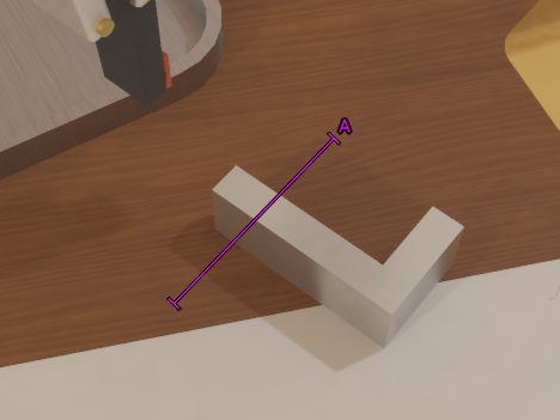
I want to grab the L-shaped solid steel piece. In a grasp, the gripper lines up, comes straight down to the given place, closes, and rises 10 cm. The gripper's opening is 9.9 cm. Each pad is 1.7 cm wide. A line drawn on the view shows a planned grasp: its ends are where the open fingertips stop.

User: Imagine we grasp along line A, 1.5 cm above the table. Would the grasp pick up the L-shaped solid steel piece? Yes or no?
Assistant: Yes
